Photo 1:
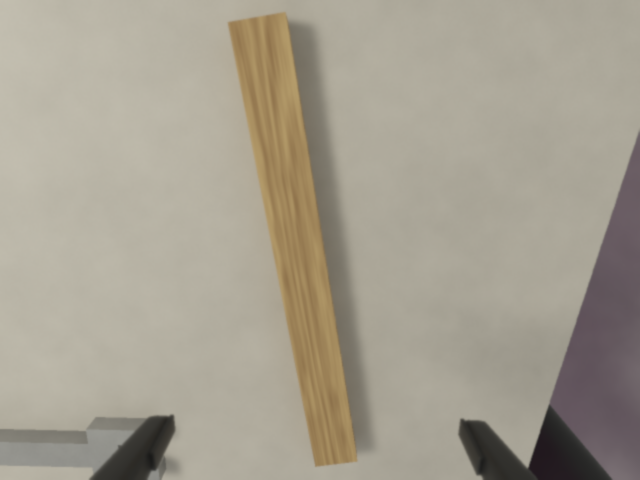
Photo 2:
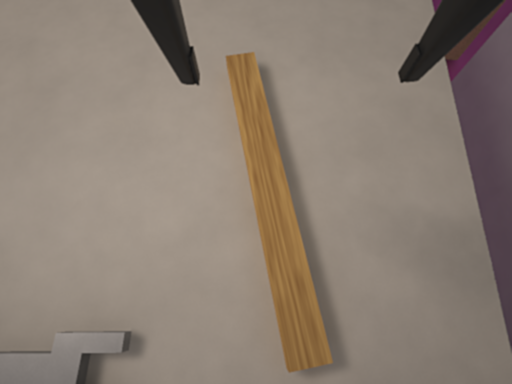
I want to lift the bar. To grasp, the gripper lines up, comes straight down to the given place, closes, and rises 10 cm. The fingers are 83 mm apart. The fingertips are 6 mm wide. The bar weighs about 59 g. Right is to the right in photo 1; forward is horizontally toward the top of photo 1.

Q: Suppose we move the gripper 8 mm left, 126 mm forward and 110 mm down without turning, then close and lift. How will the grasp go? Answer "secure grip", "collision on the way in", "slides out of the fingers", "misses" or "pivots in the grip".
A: secure grip
